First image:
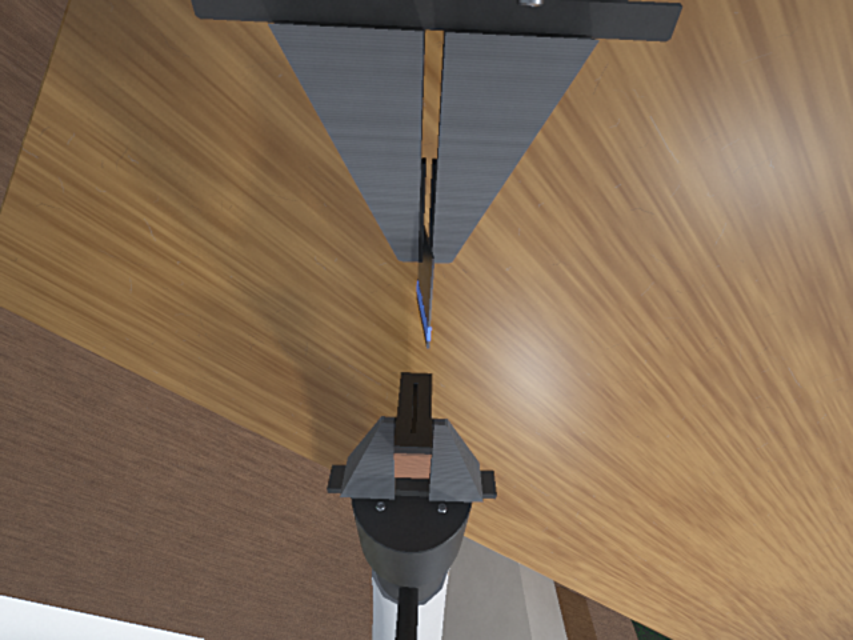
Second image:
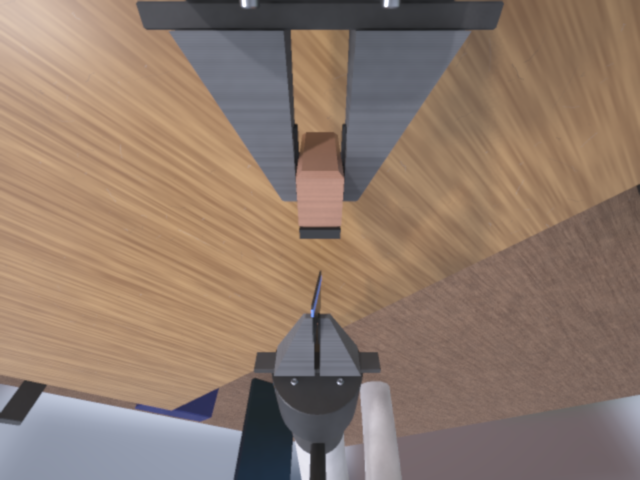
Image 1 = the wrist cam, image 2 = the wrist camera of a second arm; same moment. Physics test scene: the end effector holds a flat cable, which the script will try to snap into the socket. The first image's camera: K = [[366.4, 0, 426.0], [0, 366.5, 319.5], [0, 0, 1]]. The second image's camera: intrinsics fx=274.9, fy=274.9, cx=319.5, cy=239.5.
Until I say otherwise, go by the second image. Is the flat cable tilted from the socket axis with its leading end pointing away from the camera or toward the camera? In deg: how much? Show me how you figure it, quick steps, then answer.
Leading end at (316, 286)
30 mm back along its center line: (316, 319)
If it were straight, that would be at (316, 317)
The difference has a component of 1.4 px toward the camera
At about 1.34 px/mm, that's 1.4 / 1.34 = 1.0 mm
Its rear end leans asin(1.0 / 30) = 2° that way, so its leading end points away from the camera
=> 2° away
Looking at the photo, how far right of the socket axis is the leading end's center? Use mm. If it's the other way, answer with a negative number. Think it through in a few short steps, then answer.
Leading end at (316, 286), socket at (319, 210)
Gap along the axis ≈ 52.0 mm
Pushed straight in, it lands at (315, 210)
Its miss has a component of 4.4 px left
Scale that way ≈ 2.22 px/mm
Offset = 4.4 / 2.22 = 2.0 mm
=> -2.0
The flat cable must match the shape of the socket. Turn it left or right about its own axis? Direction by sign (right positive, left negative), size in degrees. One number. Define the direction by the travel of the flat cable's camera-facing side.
10
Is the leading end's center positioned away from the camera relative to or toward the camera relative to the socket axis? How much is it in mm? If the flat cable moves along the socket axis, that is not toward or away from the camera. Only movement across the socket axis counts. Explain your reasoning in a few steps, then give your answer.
The second image: leading end at (316, 286), socket at (319, 210)
The first image: leading end at (422, 322), socket at (414, 406)
Let g be the gap along the axis, d the offset away from the second image's camera, and s the offset to the right in the second image
s ≈ -2.0 mm
In the second image it looks 43.4 mm out along the axis: 0.83 g - 0.55 d - 0.01 s = 43.4
In the first image it looks 30.3 mm out along the axis: 0.59 g + 0.81 d + 0.02 s = 30.3
Solving: g = 52.0 mm, d = -0.4 mm
=> 0.4 mm toward
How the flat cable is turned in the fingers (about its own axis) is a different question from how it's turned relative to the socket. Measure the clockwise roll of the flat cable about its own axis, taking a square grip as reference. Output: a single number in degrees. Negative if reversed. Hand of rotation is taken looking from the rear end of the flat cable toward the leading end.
-10
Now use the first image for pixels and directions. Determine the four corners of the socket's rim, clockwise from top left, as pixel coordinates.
(414, 382), (417, 383), (415, 432), (411, 432)
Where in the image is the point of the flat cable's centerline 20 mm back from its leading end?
(424, 277)
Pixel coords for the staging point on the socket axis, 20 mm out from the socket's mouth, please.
(415, 377)
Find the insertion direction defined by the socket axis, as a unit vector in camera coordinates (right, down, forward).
[-0.04, 0.76, 0.65]
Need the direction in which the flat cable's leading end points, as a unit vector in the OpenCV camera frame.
[-0.04, 0.73, 0.68]
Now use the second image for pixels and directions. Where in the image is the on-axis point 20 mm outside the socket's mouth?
(319, 243)
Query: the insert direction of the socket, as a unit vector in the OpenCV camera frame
[0.00, -0.77, -0.64]
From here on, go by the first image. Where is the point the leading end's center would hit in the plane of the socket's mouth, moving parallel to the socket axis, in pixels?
(419, 406)
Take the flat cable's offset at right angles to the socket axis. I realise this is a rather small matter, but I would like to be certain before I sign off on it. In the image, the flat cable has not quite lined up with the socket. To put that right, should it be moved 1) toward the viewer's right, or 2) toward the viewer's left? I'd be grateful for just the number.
2
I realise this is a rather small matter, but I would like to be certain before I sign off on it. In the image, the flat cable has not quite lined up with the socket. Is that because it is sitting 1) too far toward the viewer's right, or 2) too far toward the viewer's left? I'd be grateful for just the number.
1
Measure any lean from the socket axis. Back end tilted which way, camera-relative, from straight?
Toward the camera.
